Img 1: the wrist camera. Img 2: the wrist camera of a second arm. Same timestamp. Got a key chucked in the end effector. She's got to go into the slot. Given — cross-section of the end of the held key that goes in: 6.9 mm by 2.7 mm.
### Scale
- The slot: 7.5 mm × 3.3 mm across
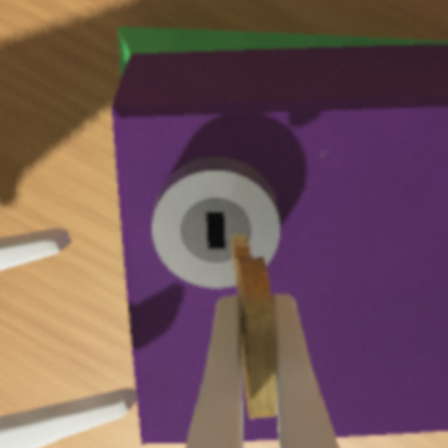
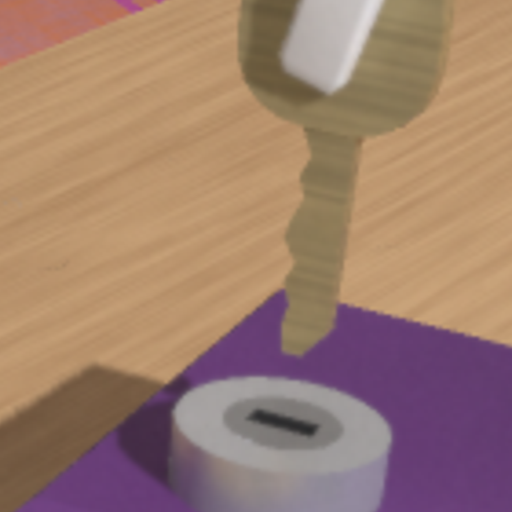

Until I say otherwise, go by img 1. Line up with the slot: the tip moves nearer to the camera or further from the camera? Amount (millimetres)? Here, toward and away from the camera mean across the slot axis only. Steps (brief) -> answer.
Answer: Img 1: tip at [238, 239], slot at [215, 230]
Img 2: tip at [295, 350], slot at [283, 423]
Let g be the gap along the axis, d the offset away from img 1's camera, and s the offset to the right in img 1
s ≈ 4.1 mm
In img 1 it looks 1.4 mm out along the axis: 0.4 g + 0.91 d - 0.02 s = 1.4
In img 2 it looks 7.8 mm out along the axis: 0.91 g - 0.15 d + 0.4 s = 7.8
Solving: g = 6.6 mm, d = -1.3 mm
Answer: further, 1.3 mm
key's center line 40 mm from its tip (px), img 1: [258, 352]
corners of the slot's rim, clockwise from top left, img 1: [205, 211], [224, 211], [226, 249], [207, 249]
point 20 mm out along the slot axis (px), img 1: [213, 280]
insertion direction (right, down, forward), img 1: [-0.04, -0.32, 0.95]
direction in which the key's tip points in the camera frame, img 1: [-0.11, -0.31, 0.94]
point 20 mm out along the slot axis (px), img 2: [307, 247]
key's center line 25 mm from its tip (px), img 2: [329, 124]
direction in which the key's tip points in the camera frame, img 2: [-0.16, 0.95, 0.26]
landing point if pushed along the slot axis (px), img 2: [287, 406]
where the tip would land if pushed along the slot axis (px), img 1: [238, 224]
